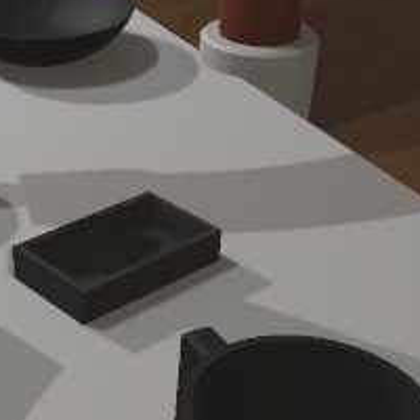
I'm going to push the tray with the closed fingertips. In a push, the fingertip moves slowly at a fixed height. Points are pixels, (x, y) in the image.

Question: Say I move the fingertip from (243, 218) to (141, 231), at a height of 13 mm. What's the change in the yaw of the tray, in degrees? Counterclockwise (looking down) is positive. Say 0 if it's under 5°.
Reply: 8
